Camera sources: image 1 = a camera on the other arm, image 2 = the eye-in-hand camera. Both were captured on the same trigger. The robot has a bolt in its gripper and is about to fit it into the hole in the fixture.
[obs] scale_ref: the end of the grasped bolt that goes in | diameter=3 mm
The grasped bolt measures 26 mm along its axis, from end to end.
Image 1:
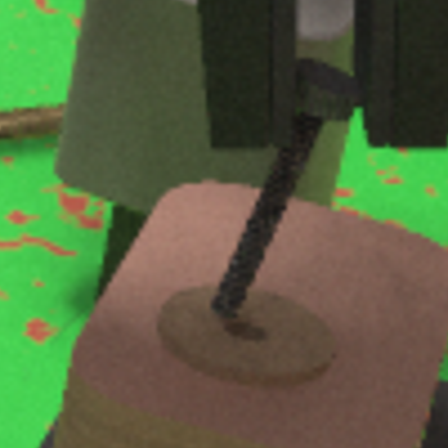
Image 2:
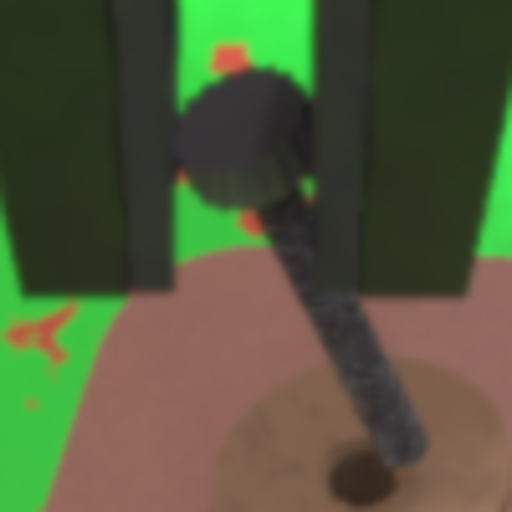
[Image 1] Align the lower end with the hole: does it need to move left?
No
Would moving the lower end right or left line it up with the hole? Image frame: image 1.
Right
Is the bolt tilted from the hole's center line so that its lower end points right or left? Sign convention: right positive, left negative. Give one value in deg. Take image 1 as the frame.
-11
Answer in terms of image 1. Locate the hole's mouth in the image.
(248, 328)
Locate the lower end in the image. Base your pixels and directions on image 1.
(223, 311)
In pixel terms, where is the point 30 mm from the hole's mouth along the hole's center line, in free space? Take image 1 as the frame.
(311, 46)
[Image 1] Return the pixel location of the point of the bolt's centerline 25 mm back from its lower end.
(322, 90)
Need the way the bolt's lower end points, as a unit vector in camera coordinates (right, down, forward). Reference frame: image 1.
[-0.39, 0.85, 0.36]
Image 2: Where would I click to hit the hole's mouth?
(361, 472)
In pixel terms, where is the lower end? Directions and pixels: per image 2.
(405, 450)
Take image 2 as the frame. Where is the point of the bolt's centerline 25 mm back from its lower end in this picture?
(247, 139)
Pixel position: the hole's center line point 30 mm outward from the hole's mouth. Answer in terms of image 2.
(272, 75)
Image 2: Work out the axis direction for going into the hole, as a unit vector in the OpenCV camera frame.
[0.18, 0.51, 0.84]
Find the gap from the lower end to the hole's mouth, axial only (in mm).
1.4 mm
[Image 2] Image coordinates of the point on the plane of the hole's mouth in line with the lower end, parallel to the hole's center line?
(408, 466)
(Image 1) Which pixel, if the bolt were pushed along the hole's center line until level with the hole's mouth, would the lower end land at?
(220, 324)
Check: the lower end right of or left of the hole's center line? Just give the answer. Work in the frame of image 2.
Right
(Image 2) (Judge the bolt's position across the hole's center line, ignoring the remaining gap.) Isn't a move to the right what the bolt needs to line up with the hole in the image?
No
